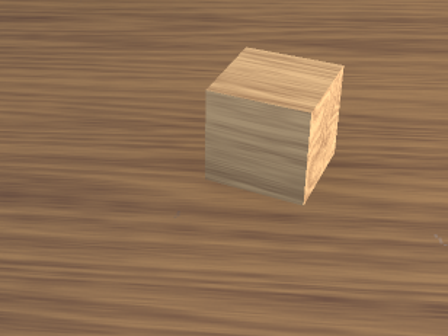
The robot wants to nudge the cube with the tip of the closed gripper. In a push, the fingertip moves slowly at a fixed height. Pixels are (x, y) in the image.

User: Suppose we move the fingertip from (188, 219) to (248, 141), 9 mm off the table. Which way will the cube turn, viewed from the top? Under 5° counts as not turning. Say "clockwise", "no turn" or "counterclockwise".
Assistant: clockwise
